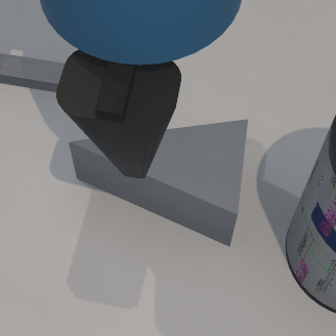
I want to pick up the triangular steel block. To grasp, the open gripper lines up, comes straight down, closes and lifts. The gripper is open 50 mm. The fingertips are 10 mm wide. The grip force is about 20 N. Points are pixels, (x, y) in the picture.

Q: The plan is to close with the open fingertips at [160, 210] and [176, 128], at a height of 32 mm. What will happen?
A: It's held firmly, and lifts cleanly.
